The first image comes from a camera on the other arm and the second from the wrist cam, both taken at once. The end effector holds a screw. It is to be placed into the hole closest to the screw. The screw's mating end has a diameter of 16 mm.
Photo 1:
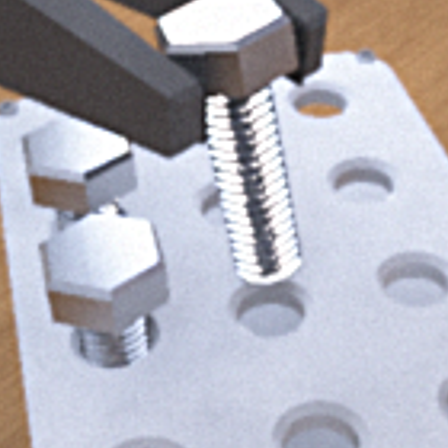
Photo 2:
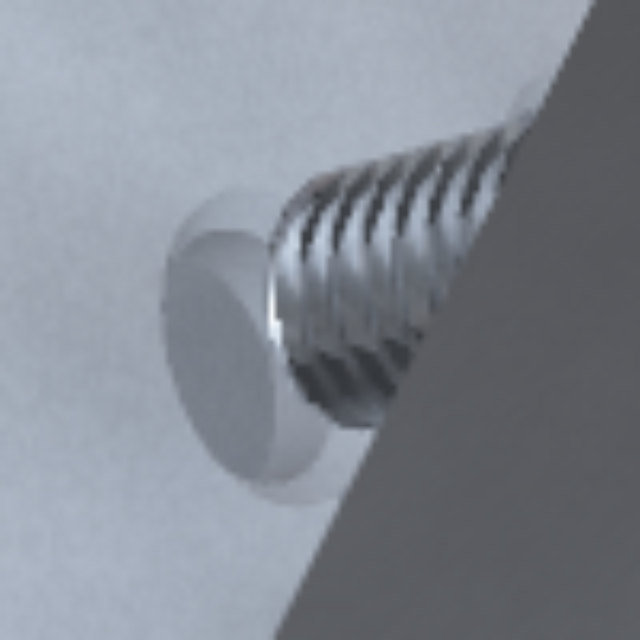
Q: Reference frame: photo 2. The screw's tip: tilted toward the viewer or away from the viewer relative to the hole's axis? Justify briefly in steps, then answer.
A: Tip at [353, 299]
10 mm back along its center line: [475, 270]
If it were straight, that would be at [485, 243]
The difference has a component of 15.7 px toward the viewer
At about 9.64 px/mm, that's 15.7 / 9.64 = 1.6 mm
Its tail end leans asin(1.6 / 10) = 9° that way, so its tip points away from the viewer
Answer: Away
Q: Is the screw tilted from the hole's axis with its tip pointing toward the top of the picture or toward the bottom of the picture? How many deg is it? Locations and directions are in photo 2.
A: 7° up
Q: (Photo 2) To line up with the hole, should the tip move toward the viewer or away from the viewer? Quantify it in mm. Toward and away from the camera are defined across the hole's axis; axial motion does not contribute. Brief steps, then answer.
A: Photo 2: tip at [353, 299], hole at [276, 343]
Photo 1: tip at [269, 266], hole at [270, 306]
Let g be the gap along the axis, d the offset away from photo 2's camera, and s the offset downward in photo 2
s ≈ -0.6 mm
In photo 2 it looks 5.0 mm out along the axis: 0.79 g + 0.61 d = 5.0
In photo 1 it looks 9.2 mm out along the axis: 0.72 g - 0.68 d - 0.16 s = 9.2
Solving: g = 9.2 mm, d = -3.7 mm
Answer: 3.7 mm away
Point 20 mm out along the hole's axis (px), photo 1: [270, 240]
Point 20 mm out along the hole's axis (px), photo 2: [532, 235]
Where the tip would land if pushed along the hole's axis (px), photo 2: [236, 349]
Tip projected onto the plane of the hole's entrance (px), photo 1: [269, 295]
